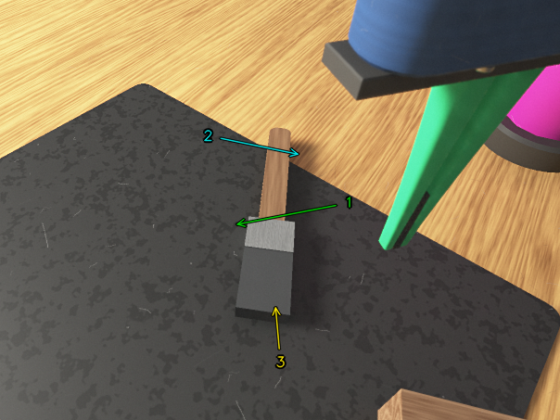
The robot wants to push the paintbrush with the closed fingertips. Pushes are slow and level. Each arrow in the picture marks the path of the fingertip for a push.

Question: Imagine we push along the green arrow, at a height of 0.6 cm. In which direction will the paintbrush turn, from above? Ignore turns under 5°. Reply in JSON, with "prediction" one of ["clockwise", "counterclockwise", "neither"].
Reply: {"prediction": "counterclockwise"}
